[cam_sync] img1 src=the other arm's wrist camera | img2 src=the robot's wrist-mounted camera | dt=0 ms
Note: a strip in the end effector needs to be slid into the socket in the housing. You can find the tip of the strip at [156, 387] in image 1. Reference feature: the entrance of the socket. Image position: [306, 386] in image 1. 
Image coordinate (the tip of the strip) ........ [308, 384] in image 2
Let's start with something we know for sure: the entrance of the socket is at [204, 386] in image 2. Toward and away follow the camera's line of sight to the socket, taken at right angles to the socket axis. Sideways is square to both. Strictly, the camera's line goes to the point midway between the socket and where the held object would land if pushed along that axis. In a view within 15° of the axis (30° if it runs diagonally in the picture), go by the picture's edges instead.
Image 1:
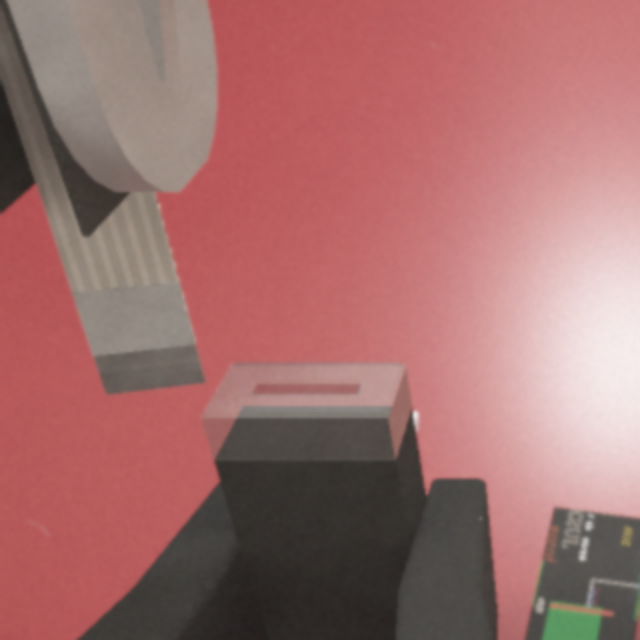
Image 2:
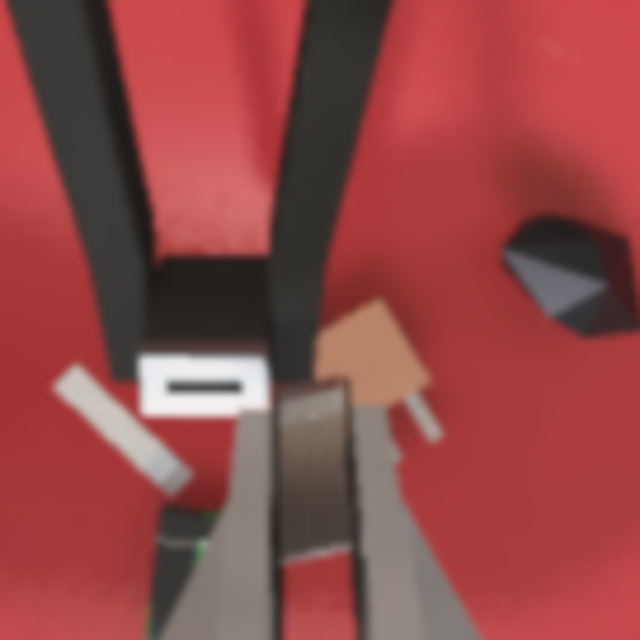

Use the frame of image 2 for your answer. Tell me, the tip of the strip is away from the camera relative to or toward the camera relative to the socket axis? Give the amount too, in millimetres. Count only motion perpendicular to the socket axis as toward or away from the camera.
toward, 1 mm
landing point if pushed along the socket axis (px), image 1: [157, 389]
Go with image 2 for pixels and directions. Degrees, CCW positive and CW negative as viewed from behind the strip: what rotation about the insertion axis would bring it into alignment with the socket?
-15°
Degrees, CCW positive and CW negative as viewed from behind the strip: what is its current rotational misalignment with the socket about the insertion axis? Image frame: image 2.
15°
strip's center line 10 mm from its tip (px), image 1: [126, 286]
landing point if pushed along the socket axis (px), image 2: [308, 383]
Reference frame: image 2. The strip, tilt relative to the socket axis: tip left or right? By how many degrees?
0°
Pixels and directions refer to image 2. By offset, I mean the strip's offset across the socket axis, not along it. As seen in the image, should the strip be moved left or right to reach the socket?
Left
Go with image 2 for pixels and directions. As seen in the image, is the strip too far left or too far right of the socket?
Too far right
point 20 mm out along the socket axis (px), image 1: [258, 176]
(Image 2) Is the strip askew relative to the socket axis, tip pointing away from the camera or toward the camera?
toward
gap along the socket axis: 0 mm
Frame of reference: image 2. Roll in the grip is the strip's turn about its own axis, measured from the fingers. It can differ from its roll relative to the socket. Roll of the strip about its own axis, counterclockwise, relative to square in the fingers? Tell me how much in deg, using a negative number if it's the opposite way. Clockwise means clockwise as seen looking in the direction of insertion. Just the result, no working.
+15
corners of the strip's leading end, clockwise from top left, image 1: [107, 391], [205, 379], [205, 383], [105, 395]
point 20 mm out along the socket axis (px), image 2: [195, 454]
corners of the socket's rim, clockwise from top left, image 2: [166, 379], [241, 380], [241, 393], [167, 392]
